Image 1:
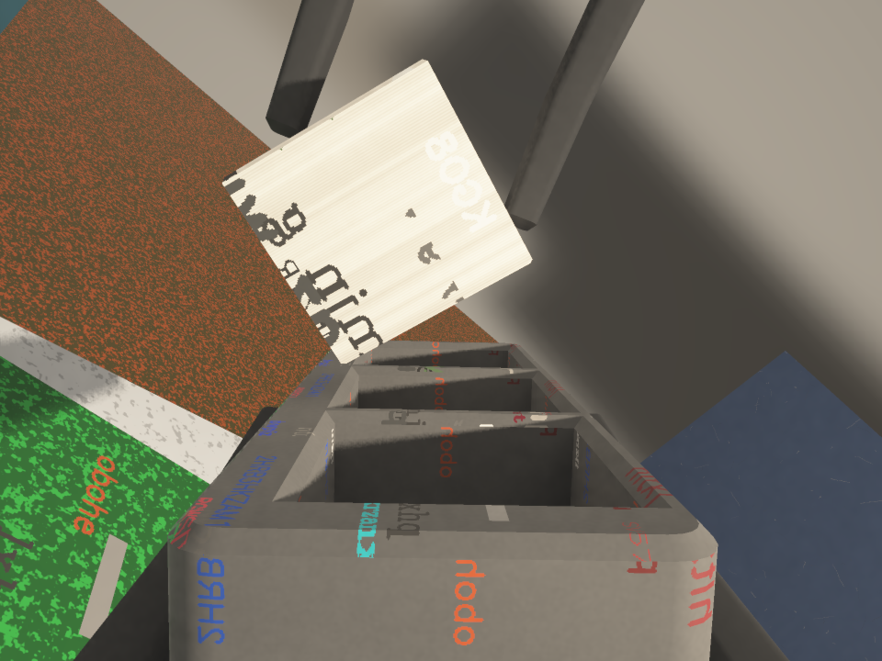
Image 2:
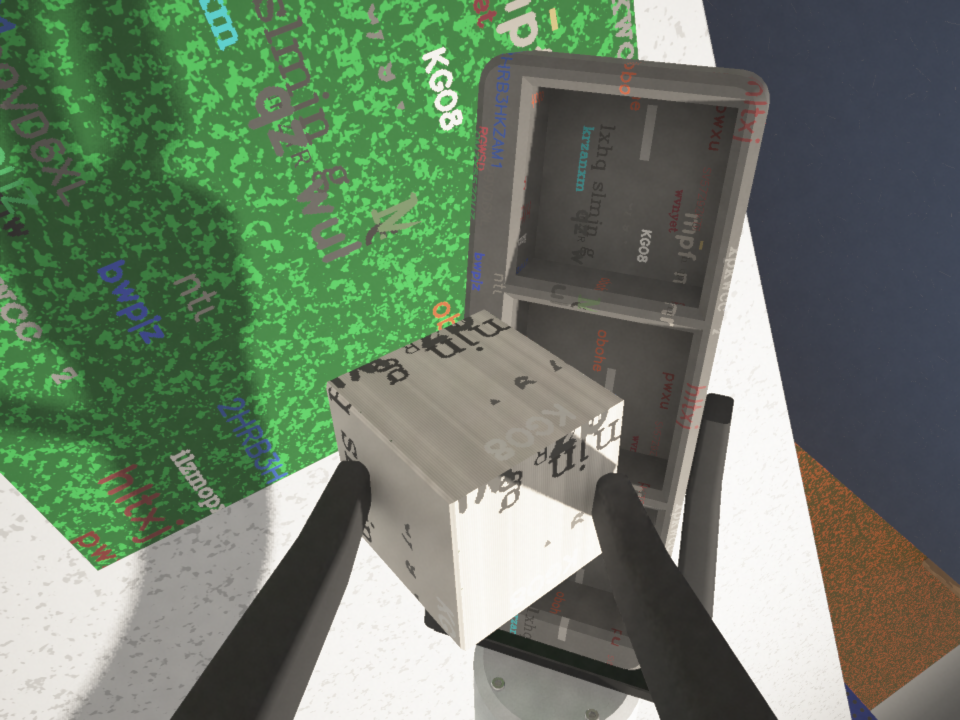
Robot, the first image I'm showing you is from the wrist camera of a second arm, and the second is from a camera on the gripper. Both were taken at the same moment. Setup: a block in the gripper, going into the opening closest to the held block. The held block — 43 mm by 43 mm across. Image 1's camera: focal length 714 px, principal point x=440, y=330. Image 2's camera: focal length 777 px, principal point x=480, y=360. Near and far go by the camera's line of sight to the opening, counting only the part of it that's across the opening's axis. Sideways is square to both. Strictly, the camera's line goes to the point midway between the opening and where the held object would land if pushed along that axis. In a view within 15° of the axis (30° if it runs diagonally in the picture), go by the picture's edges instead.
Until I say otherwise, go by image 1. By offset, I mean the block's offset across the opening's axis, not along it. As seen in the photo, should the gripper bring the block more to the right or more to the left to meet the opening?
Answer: It should bring it more to the right.
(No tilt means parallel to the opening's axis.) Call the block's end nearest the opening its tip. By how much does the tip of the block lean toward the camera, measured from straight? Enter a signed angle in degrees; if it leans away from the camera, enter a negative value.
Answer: -15°
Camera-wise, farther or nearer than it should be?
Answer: Farther
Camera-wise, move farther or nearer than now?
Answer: Nearer
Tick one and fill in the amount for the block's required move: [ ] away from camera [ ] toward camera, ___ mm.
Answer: Toward camera, 2.6 mm
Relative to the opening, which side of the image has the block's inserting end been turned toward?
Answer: Right
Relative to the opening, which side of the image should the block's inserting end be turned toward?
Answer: Left
